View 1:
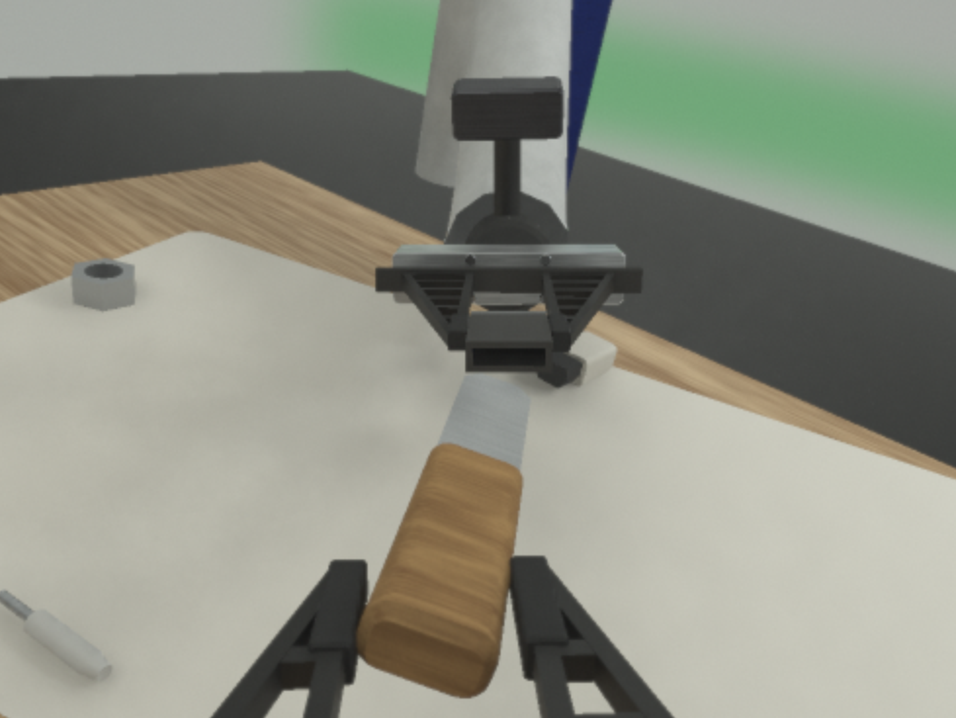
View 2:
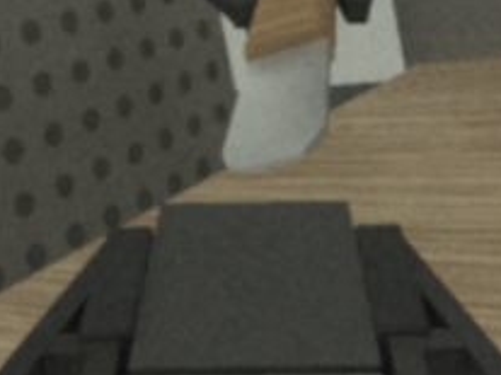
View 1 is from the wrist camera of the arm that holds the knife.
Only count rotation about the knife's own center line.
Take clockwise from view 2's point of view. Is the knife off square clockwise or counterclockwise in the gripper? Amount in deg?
Counterclockwise, 18°

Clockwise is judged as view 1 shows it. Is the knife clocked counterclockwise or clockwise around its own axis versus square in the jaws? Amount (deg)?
Clockwise, 18°

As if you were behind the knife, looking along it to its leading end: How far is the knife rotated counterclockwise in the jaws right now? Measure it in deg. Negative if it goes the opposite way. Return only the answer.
-18
